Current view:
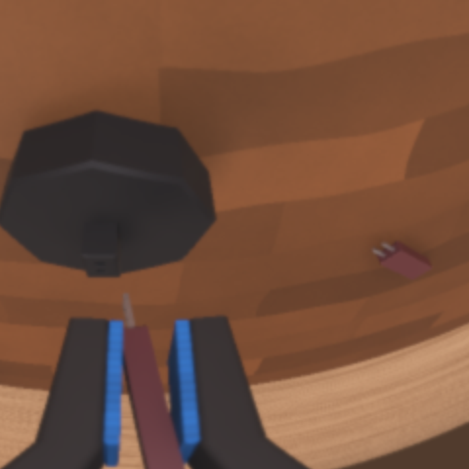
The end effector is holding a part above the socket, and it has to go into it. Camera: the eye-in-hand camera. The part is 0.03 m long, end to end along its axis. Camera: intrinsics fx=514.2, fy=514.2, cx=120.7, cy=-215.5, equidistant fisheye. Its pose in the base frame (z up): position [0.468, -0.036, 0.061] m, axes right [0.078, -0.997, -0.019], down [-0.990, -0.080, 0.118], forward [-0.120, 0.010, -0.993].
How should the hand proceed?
Swing the part's tail end 9° left and 5° to the far side, pivoting on its tip. Roll it 5° counterclockwise, as seen from its tail end. Shift the part 4 mm left and 2 mm to the far side. Then guide it straight in.
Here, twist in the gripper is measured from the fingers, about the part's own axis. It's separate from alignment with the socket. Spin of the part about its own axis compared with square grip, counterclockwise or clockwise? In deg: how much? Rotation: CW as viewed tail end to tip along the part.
Hard to tell from this view: somewhere between 8° clockwise and 29° counterclockwise. I'd look again from closer, or from another side.
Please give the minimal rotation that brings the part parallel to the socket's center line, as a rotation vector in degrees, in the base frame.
[-9, -5, 0]
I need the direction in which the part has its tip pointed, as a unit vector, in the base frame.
[-0.09, 0.15, -0.98]
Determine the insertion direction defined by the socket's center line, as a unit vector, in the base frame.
[0.00, 0.00, -1.00]
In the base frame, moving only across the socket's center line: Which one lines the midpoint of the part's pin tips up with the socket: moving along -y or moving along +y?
+y
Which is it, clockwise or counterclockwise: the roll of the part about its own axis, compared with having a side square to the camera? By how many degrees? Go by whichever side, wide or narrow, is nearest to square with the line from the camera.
Unclear from this view: somewhere between 33° clockwise and 4° counterclockwise. A closer look or another angle would help.
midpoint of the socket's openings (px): (101, 268)
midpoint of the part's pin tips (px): (125, 298)
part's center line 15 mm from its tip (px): (143, 385)
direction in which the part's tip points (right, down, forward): [-0.14, -0.04, 0.99]
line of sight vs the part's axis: 60°
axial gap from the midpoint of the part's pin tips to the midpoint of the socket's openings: 6 mm
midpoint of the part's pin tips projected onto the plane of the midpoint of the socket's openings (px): (125, 264)
